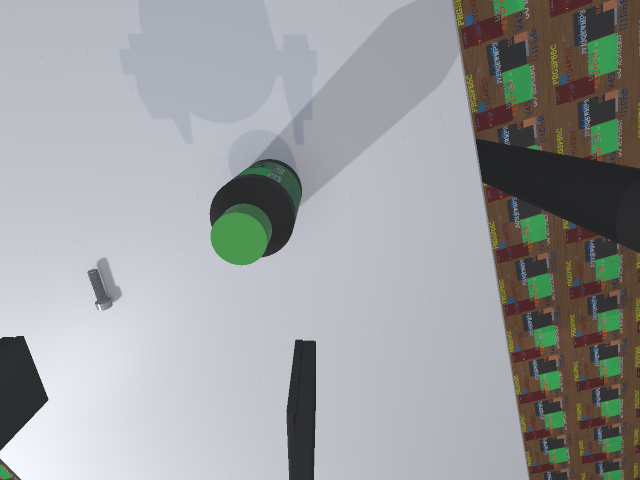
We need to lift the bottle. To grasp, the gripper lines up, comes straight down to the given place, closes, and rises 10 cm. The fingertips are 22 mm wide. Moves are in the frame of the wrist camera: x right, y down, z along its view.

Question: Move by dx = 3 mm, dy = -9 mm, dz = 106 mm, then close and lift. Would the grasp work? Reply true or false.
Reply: false

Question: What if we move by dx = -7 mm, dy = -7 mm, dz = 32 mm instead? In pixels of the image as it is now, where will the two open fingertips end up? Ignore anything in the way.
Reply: (92, 315) and (282, 317)

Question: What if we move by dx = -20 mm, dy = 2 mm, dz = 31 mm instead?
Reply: (55, 342) and (248, 344)

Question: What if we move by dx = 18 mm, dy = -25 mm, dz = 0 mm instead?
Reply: (102, 276) and (361, 279)

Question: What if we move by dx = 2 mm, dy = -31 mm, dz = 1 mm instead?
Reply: (47, 257) and (302, 259)
